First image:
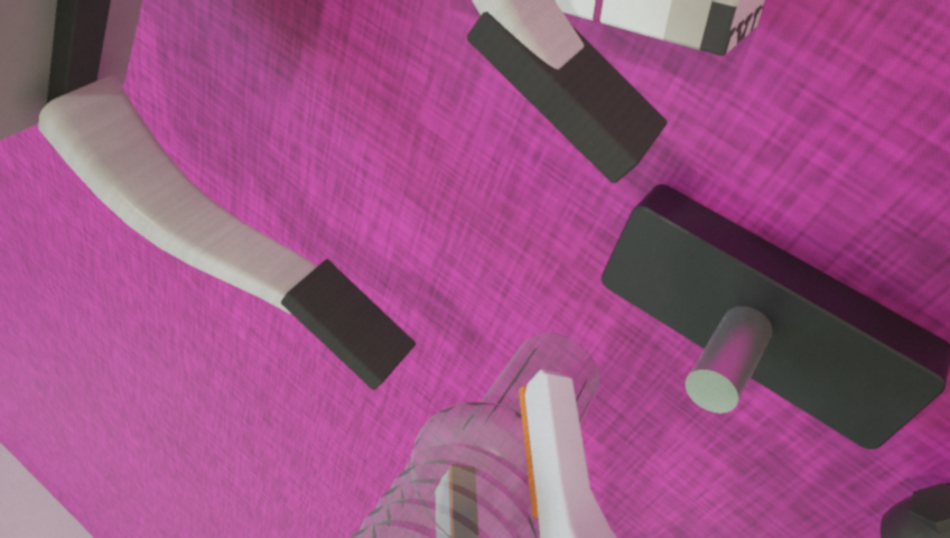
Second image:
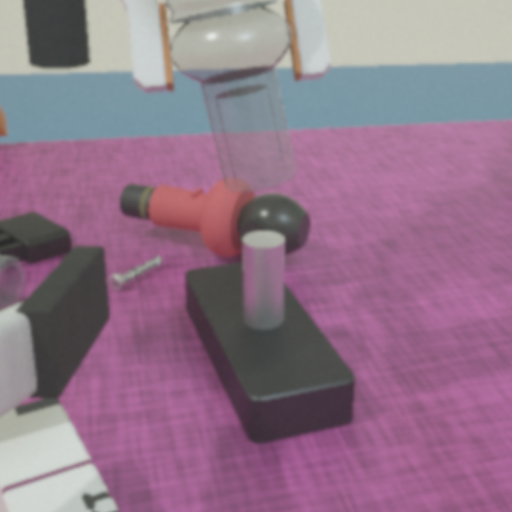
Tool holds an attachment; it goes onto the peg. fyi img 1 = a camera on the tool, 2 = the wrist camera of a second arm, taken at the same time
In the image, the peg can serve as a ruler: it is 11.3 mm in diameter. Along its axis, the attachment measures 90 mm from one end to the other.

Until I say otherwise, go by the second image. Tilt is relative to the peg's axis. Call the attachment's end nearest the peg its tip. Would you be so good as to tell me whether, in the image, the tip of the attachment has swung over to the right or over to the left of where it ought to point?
It has swung 12° over to the right.
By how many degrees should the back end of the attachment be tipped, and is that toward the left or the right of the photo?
12°, toward the right.
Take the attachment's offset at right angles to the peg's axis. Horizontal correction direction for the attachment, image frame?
right
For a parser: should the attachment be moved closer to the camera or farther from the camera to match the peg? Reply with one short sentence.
It should be moved farther from the camera.
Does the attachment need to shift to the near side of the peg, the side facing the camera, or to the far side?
far
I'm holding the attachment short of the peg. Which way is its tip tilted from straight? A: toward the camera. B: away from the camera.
A
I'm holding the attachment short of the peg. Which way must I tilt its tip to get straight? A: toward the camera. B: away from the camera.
B
